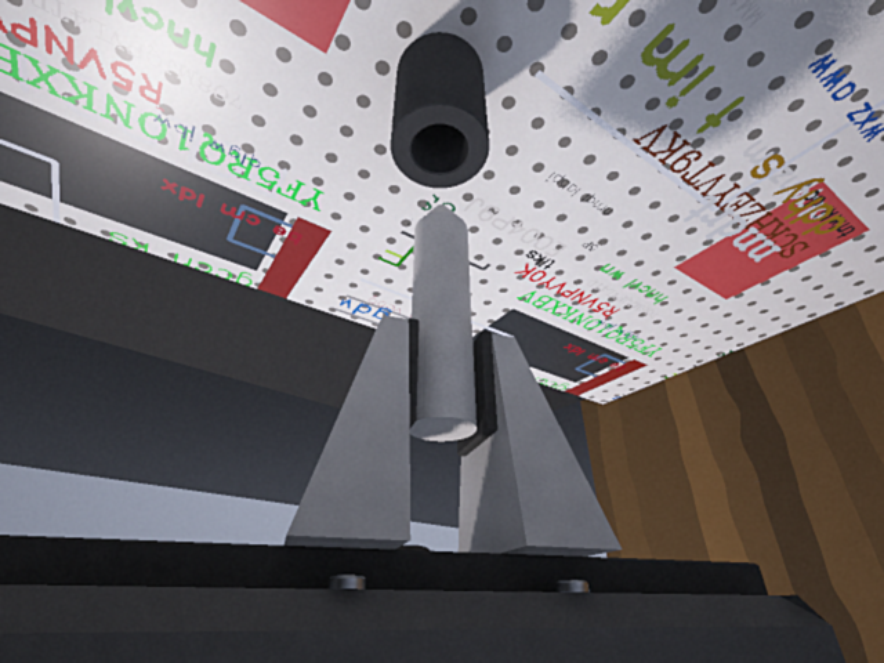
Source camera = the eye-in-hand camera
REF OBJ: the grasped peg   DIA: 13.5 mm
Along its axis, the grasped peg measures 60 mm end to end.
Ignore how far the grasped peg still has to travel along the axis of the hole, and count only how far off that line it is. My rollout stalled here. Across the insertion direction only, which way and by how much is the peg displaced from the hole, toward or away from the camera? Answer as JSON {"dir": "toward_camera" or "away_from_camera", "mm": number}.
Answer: {"dir": "toward_camera", "mm": 1}
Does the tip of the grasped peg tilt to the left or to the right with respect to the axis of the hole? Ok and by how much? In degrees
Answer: 0 degrees
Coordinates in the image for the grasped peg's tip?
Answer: [441, 208]
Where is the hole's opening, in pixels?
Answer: [440, 150]
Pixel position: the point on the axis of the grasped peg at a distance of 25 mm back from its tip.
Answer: [441, 285]
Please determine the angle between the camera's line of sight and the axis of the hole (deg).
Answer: 37 degrees
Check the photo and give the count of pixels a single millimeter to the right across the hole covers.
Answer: 3.4
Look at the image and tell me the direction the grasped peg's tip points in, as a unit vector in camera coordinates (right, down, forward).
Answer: [0.00, -0.85, 0.53]
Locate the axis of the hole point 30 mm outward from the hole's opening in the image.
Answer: [440, 225]
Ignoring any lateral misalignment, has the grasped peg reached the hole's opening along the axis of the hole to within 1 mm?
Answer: No
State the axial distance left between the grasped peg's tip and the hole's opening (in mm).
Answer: 25 mm
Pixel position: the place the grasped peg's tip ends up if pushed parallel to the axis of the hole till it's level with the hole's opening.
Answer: [441, 147]
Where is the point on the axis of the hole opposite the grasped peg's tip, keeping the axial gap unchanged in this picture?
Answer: [440, 211]
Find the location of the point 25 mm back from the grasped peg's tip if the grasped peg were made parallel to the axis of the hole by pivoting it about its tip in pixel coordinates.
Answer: [441, 285]
